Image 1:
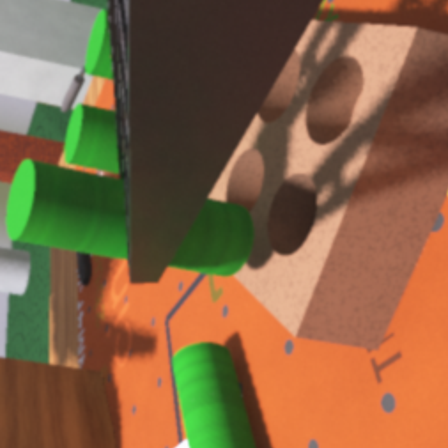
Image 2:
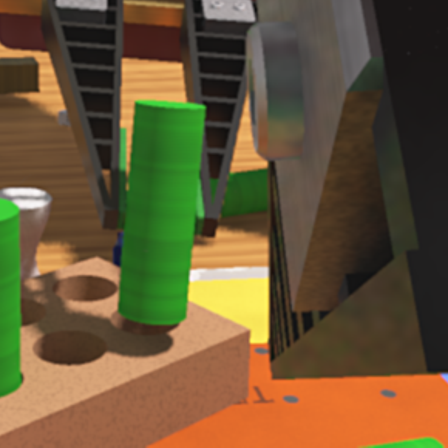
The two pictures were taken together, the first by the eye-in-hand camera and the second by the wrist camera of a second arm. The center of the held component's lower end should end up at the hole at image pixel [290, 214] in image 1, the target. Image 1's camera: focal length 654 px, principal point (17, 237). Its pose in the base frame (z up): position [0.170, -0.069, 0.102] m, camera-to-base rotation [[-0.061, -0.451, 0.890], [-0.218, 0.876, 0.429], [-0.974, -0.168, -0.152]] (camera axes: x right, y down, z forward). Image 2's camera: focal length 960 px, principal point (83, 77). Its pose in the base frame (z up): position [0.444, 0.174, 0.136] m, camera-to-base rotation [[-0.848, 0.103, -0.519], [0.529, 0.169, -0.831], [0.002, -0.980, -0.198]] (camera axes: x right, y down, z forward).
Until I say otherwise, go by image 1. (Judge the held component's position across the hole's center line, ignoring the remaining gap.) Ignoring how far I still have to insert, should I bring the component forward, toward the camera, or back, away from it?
I should bring it forward.

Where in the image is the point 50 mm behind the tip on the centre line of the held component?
(37, 202)

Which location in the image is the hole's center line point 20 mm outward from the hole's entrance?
(209, 199)

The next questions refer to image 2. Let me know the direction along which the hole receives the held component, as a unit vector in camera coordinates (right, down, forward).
[0.00, 0.98, 0.20]

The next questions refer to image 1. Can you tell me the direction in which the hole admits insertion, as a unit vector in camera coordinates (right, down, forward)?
[0.97, 0.17, 0.15]

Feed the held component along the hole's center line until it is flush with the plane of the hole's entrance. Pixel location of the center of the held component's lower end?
(260, 246)

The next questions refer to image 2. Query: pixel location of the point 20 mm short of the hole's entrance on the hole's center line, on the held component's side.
(146, 249)

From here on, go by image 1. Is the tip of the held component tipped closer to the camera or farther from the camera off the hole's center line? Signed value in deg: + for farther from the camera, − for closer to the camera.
8.5

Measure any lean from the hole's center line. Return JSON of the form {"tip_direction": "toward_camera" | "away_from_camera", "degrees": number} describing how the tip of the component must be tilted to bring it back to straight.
{"tip_direction": "toward_camera", "degrees": 8.5}

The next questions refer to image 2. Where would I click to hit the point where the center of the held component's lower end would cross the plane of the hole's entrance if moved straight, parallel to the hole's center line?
(151, 342)

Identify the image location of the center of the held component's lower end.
(151, 313)

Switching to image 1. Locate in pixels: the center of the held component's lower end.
(229, 240)

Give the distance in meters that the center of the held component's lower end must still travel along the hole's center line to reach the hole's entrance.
0.008 m

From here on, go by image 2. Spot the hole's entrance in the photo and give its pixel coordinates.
(145, 319)

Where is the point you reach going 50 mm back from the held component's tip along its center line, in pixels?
(168, 119)

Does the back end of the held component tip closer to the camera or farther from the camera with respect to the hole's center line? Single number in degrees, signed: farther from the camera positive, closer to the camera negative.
7.7

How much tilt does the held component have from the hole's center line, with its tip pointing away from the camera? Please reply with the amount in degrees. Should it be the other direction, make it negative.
-7.7
